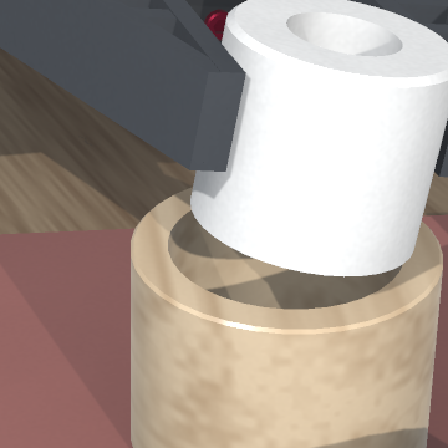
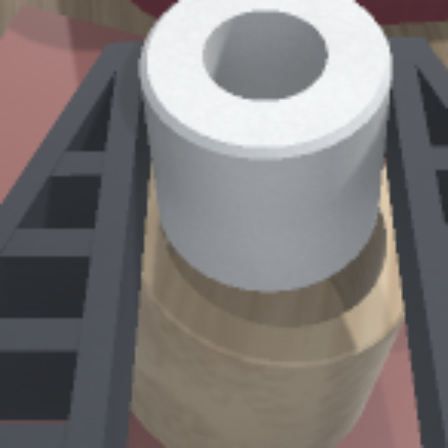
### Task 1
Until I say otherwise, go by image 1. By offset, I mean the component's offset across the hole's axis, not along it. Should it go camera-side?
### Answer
No.

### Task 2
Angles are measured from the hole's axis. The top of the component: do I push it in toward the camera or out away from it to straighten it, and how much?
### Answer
In toward the camera, 5 degrees

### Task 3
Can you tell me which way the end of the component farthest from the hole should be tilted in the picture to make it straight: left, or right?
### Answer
Left

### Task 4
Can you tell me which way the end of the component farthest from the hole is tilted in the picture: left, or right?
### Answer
Right

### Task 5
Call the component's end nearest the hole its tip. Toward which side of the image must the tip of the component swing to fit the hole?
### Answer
Right

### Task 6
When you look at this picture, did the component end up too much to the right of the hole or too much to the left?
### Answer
right
